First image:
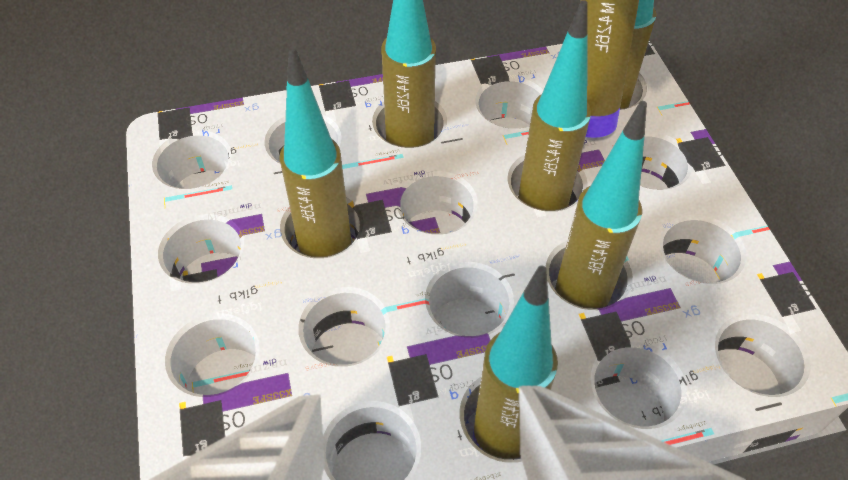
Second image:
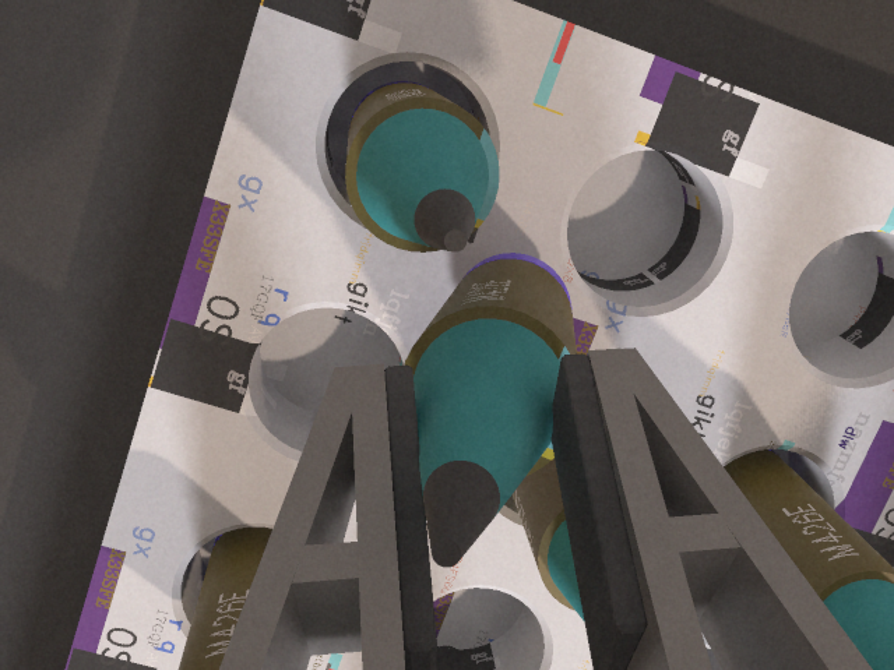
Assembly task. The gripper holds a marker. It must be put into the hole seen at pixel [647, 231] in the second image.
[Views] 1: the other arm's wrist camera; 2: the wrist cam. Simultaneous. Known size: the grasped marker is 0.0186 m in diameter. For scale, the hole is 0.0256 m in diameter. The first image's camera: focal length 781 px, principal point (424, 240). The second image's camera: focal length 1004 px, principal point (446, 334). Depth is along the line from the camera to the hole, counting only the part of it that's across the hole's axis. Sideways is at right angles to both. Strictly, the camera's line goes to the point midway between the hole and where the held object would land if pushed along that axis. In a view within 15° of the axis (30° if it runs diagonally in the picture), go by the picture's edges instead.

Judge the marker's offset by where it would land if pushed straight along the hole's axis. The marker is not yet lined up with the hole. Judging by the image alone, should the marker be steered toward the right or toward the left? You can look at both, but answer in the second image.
Toward the right
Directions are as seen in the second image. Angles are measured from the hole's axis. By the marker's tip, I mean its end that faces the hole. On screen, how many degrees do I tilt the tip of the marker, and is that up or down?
6°, up
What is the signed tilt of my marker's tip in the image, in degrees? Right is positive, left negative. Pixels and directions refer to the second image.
11°
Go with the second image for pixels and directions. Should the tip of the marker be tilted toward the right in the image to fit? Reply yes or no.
no
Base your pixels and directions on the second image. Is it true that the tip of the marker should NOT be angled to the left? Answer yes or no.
no
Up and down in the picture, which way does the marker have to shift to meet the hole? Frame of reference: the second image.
Up
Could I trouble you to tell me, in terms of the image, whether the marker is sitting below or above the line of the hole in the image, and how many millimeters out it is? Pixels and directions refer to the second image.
Below, 11 mm
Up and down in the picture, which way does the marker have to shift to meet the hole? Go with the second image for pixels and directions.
Up
